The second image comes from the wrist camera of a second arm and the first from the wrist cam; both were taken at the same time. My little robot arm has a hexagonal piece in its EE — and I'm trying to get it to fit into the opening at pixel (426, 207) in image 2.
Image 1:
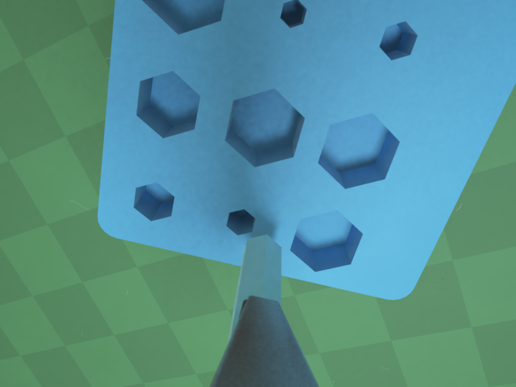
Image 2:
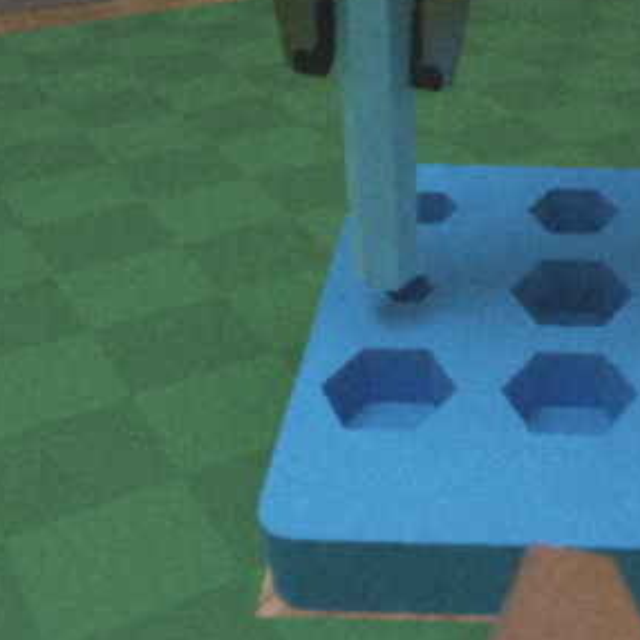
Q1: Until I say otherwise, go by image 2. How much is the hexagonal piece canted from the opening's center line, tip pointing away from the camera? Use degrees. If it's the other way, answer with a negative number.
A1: -1
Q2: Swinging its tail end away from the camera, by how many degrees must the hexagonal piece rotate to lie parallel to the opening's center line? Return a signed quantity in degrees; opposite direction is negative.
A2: -1
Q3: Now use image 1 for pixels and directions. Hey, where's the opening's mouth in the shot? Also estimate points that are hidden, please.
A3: (153, 202)
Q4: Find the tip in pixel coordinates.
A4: (262, 250)
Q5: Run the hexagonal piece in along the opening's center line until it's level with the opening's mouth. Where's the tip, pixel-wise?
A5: (263, 235)
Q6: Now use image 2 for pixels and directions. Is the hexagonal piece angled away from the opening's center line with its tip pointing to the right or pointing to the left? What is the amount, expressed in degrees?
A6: Left, 2 deg
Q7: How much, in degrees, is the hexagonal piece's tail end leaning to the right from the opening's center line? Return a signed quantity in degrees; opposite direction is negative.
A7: 2
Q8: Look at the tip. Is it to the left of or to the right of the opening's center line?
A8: Left
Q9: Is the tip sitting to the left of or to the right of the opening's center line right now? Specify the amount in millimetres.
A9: Left, 10.9 mm
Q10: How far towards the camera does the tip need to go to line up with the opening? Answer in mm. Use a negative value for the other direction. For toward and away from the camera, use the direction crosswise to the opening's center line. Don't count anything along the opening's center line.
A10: -42.8
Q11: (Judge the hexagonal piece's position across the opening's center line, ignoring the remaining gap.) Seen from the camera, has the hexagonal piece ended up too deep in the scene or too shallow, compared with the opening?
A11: Too shallow
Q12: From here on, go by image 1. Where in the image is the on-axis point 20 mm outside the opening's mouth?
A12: (137, 227)
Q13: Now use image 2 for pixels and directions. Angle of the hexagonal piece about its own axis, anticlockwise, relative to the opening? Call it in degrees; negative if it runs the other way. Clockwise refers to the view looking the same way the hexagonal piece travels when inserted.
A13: 0
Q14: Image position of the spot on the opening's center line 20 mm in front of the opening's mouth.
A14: (421, 140)
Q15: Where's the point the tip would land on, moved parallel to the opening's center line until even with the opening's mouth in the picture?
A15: (389, 314)
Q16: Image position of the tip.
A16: (385, 275)
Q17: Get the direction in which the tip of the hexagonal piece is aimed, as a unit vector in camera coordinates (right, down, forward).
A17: [-0.05, 0.81, 0.58]
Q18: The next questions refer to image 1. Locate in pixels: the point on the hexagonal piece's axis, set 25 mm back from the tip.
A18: (258, 290)
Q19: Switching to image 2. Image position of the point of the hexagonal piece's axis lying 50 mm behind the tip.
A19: (376, 70)
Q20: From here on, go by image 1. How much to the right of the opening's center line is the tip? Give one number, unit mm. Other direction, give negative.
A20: 44.1
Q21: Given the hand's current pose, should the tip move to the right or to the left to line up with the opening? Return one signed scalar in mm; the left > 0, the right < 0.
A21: 44.1
